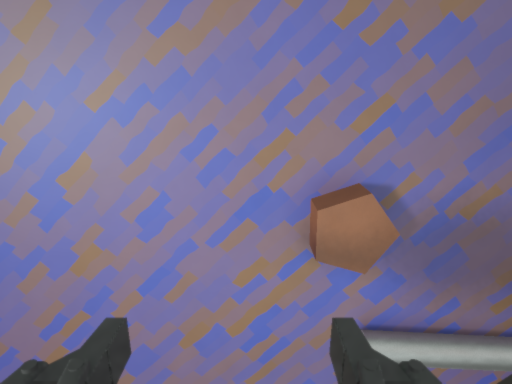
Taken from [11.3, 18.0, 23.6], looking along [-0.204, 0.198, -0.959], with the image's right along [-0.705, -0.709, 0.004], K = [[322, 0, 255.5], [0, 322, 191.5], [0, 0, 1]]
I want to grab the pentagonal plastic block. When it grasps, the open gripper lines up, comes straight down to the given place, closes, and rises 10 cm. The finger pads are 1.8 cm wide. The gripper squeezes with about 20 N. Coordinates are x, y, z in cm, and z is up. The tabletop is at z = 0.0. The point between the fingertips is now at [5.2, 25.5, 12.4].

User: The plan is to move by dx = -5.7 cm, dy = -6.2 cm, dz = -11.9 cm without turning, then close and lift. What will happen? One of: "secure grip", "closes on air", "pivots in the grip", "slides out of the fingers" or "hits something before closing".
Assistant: secure grip

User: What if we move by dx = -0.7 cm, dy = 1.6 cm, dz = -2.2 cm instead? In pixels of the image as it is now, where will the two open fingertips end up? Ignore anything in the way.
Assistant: [136, 331] and [305, 331]

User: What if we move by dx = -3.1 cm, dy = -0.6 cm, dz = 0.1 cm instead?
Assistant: [193, 371] and [388, 371]

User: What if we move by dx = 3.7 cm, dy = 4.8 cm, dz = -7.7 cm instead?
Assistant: [82, 261] and [210, 261]

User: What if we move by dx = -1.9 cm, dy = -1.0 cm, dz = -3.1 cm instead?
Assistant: [193, 302] and [356, 302]
